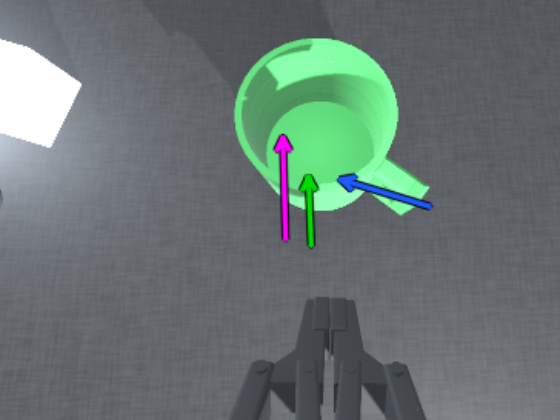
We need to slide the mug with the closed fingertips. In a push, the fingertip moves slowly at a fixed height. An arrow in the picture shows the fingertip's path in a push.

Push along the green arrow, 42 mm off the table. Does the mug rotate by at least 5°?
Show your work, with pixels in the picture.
The push goes from [311, 245] to [308, 177].
In the picture, it goes mostly up.
The center of mass is at [326, 144].
The push's line passes left of the center of mass.
Pushing up, left of the center of mass, turns it clockwise.
Answer: Yes.
